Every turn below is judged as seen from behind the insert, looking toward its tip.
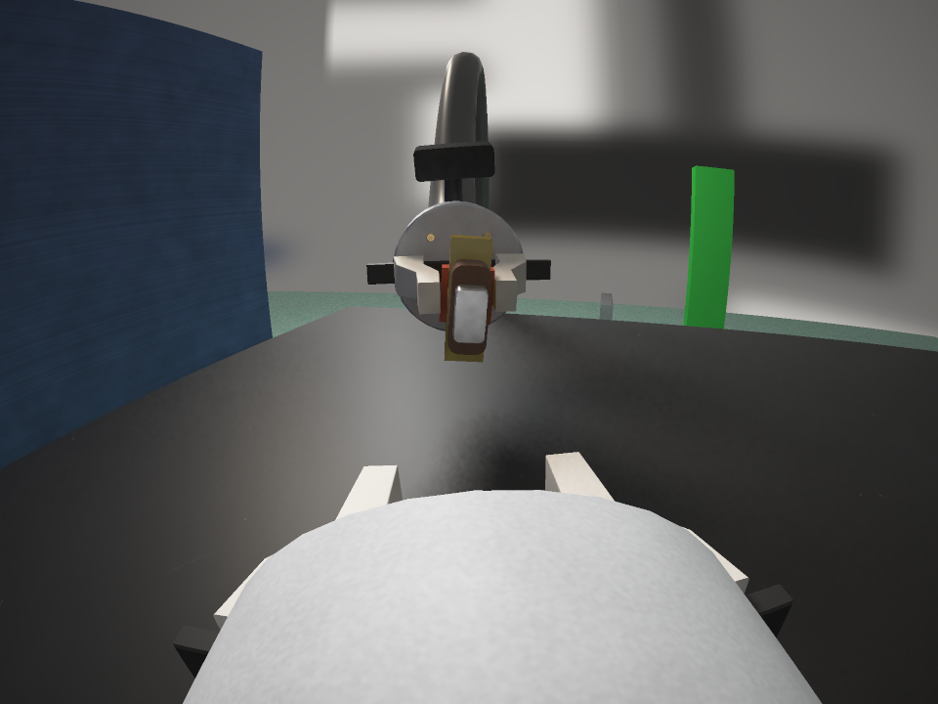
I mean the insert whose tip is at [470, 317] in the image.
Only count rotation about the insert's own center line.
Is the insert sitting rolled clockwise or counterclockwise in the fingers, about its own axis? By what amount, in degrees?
counterclockwise, 4 degrees
